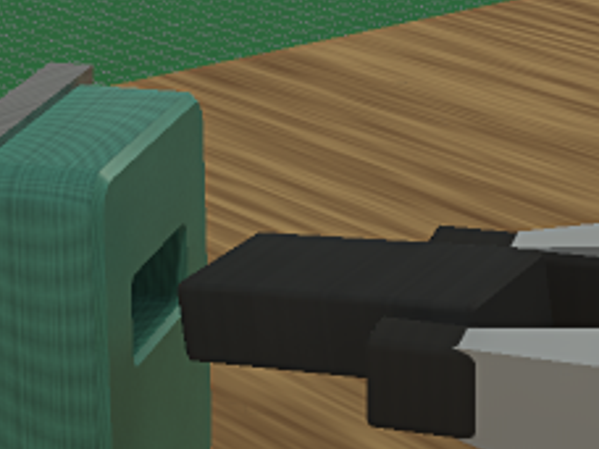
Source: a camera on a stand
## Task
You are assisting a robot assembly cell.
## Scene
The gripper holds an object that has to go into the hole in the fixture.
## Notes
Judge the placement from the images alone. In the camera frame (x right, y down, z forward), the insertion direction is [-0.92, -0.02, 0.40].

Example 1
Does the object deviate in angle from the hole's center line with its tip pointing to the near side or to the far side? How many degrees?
Far side, 15°

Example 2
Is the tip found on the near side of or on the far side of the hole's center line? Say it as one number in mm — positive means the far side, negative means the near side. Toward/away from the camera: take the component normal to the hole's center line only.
-1

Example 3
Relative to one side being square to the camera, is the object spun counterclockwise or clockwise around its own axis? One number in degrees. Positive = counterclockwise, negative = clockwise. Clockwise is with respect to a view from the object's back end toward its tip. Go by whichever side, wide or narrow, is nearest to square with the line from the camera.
21

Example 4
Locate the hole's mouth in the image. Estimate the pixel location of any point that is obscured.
[160, 292]

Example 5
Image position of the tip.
[221, 294]

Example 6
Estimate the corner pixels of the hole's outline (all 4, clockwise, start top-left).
[184, 227], [186, 302], [135, 362], [132, 282]

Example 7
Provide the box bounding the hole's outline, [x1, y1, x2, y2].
[132, 227, 186, 362]

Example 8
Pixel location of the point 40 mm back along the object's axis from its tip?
[458, 313]

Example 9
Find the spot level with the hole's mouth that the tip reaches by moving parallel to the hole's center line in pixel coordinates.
[159, 288]

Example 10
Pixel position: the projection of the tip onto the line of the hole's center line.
[222, 299]
